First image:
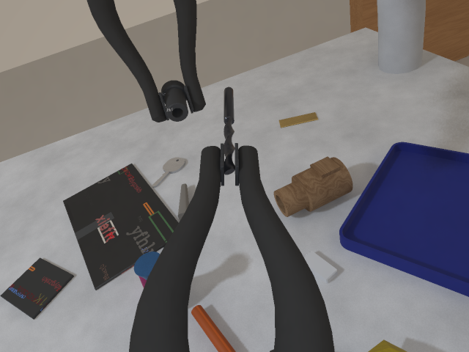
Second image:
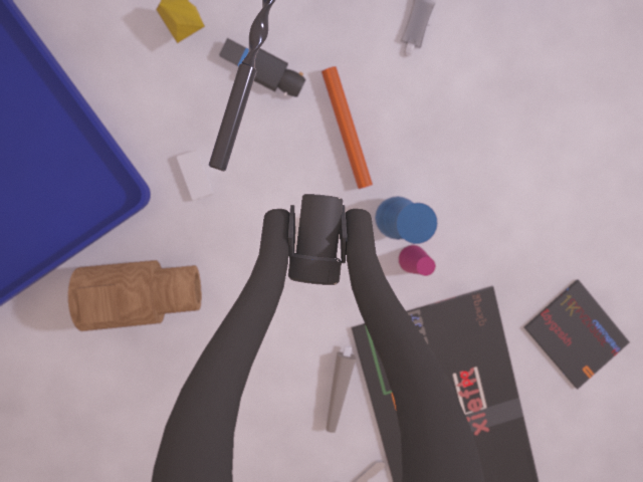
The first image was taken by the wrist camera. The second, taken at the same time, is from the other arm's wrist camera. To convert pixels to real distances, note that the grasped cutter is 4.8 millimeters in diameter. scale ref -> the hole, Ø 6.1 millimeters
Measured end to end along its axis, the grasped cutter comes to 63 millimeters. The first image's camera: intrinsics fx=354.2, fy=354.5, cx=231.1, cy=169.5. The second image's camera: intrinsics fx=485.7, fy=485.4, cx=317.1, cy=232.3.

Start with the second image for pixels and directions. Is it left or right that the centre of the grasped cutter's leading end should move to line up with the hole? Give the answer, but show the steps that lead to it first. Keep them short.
Leading end at [216, 169], hole at [322, 196]
Gap along the axis ≈ 3.3 mm
Pushed straight in, it lands at [215, 181]
Its miss has a component of 108.3 px left
Scale that way ≈ 3.71 px/mm
Offset = 108.3 / 3.71 = 29.2 mm
Final answer: right
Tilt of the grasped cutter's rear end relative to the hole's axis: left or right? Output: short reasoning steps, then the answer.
Leading end at [216, 169]
30 mm back along its center line: [250, 59]
If it were straight, that would be at [229, 56]
The difference has a component of 21.8 px right
At about 3.87 px/mm, that's 21.8 / 3.87 = 5.6 mm
Its rear end leans asin(5.6 / 30) = 11° that way, so its leading end points left
Final answer: right
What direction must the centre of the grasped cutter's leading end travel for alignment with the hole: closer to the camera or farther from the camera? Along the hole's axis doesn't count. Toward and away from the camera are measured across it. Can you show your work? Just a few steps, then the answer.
The second image: leading end at [216, 169], hole at [322, 196]
The first image: leading end at [228, 90], hole at [177, 112]
Let g be the gap along the axis, d the offset away from the second image's camera, and s the offset to the right in the second image
s ≈ -29.2 mm
In the second image it looks 4.0 mm out along the axis: 1.0 g - 0.09 d - 0.01 s = 4.0
In the first image it looks -7.2 mm out along the axis: 0.53 g + 0.83 d + 0.16 s = -7.2
Solving: g = 3.2 mm, d = -5.1 mm
Final answer: farther
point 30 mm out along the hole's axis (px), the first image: [183, 146]
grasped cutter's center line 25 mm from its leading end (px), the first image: [229, 117]
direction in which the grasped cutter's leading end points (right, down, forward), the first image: [-0.01, -0.66, 0.75]
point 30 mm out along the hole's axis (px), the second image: [334, 90]
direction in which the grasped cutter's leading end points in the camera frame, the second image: [-0.30, 0.95, 0.02]
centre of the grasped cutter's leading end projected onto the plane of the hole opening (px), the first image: [227, 87]
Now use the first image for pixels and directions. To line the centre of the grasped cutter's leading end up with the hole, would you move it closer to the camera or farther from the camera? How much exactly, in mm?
6.6 mm farther
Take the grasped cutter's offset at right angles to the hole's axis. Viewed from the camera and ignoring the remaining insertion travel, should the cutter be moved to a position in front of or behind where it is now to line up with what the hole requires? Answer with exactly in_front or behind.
behind
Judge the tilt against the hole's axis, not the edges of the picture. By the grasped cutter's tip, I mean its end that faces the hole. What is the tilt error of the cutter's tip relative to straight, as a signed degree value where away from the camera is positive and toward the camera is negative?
+2°
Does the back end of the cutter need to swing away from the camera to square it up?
Yes
